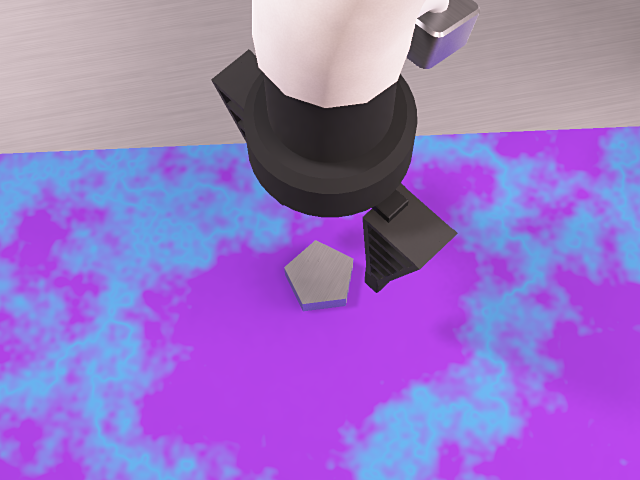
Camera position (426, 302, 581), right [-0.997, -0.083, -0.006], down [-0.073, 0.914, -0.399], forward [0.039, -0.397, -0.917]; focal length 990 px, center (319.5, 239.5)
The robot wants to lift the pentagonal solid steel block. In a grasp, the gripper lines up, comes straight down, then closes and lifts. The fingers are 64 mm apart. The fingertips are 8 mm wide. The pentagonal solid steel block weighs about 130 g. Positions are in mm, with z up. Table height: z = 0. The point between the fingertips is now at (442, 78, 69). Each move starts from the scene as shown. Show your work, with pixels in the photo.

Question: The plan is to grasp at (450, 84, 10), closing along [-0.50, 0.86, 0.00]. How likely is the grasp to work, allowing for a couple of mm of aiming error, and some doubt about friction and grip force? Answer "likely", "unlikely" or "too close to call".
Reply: Open fingertips: (293, 240) and (338, 328)
Their height above the table: 10 mm
Way in: clear.
The fingers overlap it by 3 mm from their tips.
Width at the pads: 37 mm
Once gripped, the pads press on it about 20° from head-on.
Weight: about 130 g
Center of mass: (320, 277), 5 mm horizontally from the middle of where it's gripped
The pads can hold that.
Answer: likely

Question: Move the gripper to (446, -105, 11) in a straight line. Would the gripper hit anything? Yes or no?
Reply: Path of the gripper's tip: (329, 237) to (344, 29)
Height above the table: 69 mm to 11 mm
Nothing is in the way.
Answer: No
